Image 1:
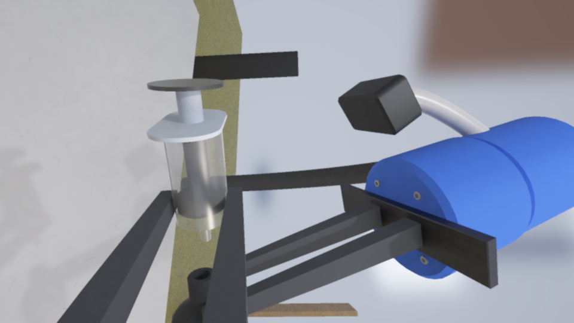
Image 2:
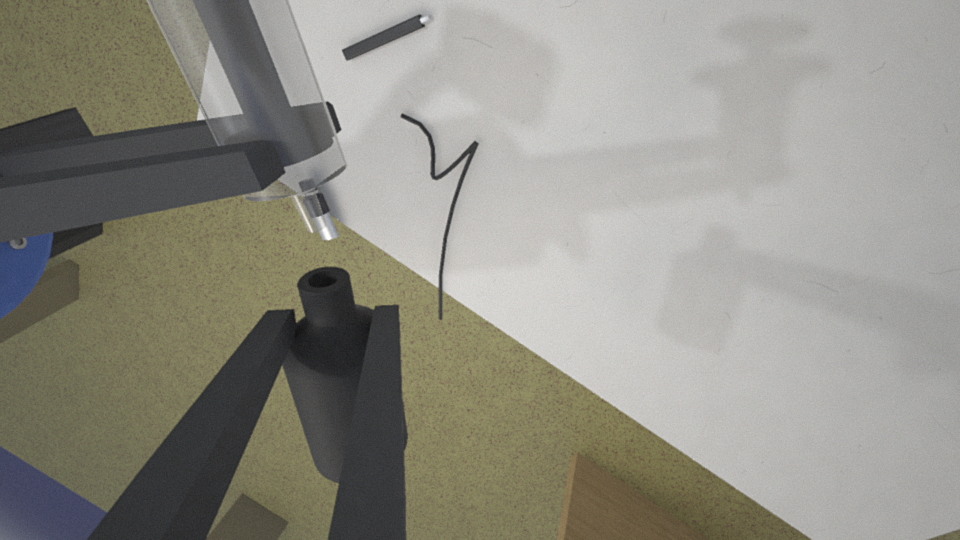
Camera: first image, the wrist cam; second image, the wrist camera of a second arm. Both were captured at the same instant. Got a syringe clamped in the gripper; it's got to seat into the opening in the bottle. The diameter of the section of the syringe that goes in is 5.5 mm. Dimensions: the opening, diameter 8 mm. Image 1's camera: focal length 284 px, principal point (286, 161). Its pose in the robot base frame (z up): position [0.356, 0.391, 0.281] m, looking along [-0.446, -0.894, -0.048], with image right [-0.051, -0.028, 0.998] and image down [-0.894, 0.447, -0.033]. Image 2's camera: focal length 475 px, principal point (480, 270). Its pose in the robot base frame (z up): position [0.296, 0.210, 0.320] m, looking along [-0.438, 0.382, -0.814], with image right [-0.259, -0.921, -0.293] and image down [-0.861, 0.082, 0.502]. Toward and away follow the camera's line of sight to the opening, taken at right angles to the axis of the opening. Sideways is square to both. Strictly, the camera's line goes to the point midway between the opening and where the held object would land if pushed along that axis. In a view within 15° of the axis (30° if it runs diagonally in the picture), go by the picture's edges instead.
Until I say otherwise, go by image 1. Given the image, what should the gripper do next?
Swing the syringe's rear end 11° away from the viewer, pivoting on its tip. Move the syringe 3.4 mm to the left and 2.4 mm toward the viewer. Then push it straight in.
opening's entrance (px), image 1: (201, 274)
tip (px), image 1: (206, 238)
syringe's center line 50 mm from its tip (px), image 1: (193, 138)
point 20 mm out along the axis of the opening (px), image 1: (198, 235)
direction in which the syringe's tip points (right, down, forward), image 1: [0.00, 0.93, 0.37]
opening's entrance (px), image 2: (323, 279)
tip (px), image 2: (317, 228)
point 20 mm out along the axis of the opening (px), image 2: (307, 209)
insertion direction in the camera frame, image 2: [0.01, 0.84, 0.54]
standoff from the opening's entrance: 16.6 mm
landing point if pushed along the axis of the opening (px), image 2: (330, 285)
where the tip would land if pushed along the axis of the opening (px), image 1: (208, 270)

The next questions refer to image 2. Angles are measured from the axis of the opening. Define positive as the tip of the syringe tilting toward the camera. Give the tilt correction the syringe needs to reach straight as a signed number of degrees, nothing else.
-5
